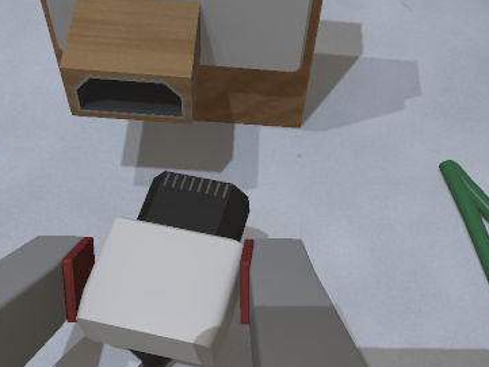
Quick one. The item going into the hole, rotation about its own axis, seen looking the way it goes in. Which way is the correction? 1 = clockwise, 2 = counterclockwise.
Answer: 1
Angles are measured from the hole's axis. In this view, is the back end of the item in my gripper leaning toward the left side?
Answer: Yes
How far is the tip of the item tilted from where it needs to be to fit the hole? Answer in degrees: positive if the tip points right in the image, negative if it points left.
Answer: +12.0°
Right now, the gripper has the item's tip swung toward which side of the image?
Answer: Right
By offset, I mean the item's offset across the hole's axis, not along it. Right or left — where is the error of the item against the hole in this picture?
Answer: Right
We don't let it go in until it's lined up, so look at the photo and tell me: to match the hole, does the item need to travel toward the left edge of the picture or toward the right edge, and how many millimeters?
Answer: Toward the left edge, 18.0 mm
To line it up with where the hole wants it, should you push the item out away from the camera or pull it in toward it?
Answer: Pull in
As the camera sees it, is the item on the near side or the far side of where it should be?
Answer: the far side
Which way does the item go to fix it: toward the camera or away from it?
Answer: Toward the camera, 7.0 mm.
